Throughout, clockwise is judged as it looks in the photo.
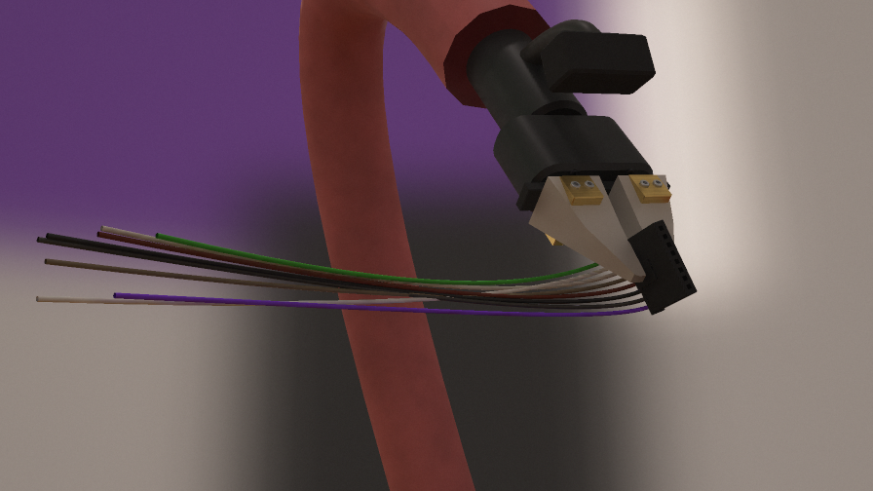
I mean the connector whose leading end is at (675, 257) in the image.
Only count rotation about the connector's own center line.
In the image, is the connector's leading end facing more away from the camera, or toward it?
Toward

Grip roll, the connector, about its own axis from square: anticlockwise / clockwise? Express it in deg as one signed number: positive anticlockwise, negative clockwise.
14

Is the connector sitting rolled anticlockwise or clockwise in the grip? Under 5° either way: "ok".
Anticlockwise
